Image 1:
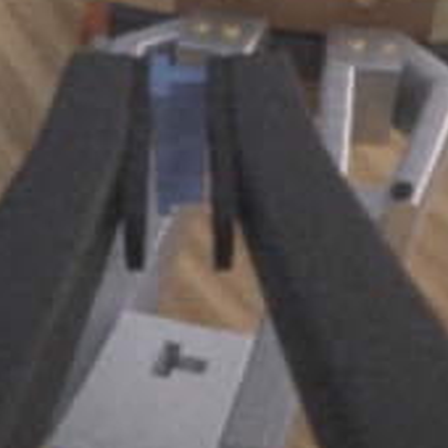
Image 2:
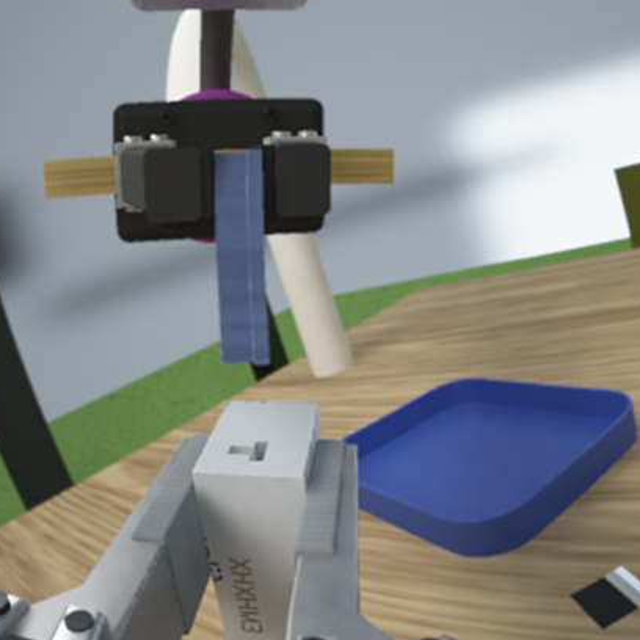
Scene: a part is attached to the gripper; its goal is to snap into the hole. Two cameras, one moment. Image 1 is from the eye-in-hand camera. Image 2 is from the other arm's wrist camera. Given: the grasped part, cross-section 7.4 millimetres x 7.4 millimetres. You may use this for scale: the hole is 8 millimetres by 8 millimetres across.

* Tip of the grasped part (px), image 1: (181, 198)
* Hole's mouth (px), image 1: (182, 362)
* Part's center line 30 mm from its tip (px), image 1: (179, 89)
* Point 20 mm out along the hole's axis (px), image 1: (183, 301)
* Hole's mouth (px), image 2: (247, 450)
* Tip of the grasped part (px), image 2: (244, 361)
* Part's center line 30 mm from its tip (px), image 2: (237, 174)
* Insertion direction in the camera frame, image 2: [0.00, 0.97, 0.25]
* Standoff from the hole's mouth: 26.9 mm
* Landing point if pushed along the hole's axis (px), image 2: (258, 497)
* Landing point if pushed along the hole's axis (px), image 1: (180, 288)

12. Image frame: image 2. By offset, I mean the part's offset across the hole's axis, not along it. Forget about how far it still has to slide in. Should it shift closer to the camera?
No

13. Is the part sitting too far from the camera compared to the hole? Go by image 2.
No

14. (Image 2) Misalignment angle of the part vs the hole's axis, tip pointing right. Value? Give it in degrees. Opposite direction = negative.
-1

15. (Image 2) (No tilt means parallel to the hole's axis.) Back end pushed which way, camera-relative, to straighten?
Toward the camera.

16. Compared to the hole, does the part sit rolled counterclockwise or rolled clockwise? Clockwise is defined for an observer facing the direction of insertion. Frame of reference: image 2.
Counterclockwise

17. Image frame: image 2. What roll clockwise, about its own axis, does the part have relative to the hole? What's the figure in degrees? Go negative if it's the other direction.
-17
